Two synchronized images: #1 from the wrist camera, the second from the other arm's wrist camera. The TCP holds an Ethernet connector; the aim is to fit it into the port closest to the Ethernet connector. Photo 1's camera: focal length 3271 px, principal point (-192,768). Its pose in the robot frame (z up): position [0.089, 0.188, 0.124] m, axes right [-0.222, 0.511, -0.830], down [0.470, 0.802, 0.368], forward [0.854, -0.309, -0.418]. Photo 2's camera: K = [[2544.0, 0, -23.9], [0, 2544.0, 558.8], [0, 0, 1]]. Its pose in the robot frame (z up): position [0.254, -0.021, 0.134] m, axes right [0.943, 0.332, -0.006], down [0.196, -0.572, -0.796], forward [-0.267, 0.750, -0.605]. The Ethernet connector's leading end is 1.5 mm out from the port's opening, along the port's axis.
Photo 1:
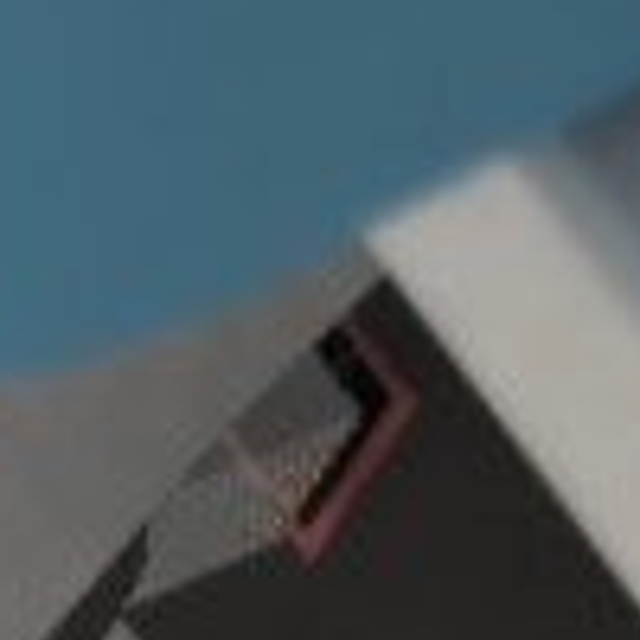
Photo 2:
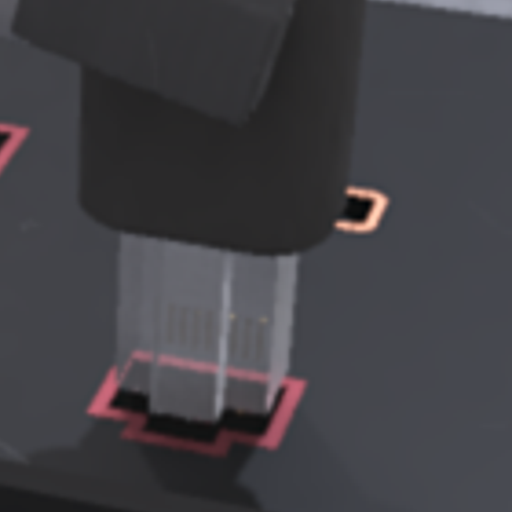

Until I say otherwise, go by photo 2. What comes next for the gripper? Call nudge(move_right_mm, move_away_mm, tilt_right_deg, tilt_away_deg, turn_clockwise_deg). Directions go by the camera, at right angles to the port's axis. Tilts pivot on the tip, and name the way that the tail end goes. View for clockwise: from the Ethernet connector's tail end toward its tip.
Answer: nudge(-0.2, -0.1, 0, 0, 0)

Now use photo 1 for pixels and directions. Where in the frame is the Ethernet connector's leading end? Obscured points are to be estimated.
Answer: (285,426)

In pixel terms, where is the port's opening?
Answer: (308,412)

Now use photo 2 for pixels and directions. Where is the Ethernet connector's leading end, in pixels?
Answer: (201,380)

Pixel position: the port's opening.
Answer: (197,397)

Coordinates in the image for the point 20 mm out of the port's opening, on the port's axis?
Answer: (211,161)

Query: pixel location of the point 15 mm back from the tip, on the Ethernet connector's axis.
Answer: (212,204)

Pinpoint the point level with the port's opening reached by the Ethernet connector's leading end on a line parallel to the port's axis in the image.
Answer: (200,397)

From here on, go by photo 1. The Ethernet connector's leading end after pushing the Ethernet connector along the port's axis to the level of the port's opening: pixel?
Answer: (309,416)
